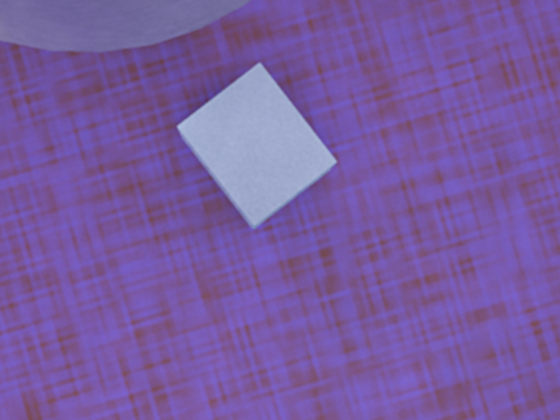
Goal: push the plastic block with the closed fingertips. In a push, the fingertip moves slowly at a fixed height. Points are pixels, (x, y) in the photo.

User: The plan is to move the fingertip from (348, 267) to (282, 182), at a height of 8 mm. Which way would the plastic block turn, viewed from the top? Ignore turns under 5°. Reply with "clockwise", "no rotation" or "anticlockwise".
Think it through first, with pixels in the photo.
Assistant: In the photo, it goes mostly up.
The center of mass is at (256, 149).
The push's line passes through the center of mass.
Pushing up, through the center of mass, slides it with almost no turn.
Answer: no rotation
